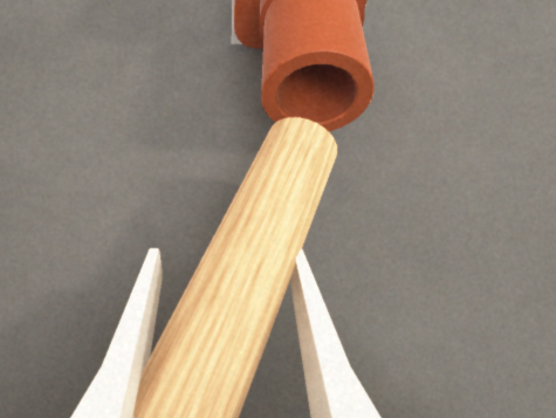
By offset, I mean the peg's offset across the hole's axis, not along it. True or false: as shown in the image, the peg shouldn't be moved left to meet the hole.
True
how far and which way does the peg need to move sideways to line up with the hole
5 mm right
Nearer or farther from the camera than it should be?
farther
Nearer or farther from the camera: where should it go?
nearer
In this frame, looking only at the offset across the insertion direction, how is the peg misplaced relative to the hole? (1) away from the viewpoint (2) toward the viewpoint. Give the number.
1
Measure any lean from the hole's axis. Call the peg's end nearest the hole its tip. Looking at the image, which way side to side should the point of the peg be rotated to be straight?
Left
